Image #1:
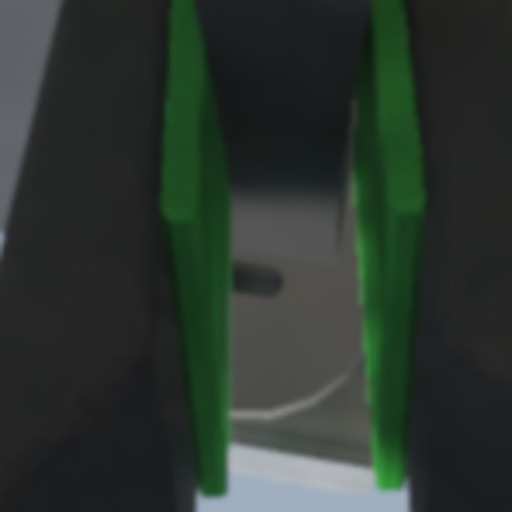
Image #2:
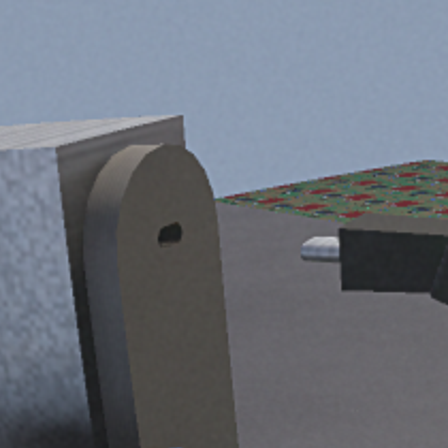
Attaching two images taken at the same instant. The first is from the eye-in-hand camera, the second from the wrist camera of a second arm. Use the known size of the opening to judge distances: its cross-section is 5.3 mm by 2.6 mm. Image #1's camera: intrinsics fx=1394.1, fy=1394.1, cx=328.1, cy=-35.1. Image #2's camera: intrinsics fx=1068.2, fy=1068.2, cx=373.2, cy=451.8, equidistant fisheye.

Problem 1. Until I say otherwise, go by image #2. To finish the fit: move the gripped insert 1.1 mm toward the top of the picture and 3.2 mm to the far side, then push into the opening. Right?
Yes. It's already straight, so go ahead.
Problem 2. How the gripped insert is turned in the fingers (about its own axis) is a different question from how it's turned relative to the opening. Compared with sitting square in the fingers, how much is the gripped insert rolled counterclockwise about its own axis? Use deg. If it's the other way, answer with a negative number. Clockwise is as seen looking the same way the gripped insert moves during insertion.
-11
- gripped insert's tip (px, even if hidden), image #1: [289, 227]
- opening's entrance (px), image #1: [251, 279]
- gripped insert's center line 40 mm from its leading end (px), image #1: [291, 7]
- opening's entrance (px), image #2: [170, 235]
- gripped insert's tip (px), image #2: [309, 248]
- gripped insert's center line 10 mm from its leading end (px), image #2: [399, 253]
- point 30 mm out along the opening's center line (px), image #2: [419, 242]
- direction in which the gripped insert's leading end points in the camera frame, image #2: [-0.93, -0.12, 0.34]
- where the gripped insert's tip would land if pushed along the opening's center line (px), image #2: [155, 244]
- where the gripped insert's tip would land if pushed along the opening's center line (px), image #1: [292, 282]
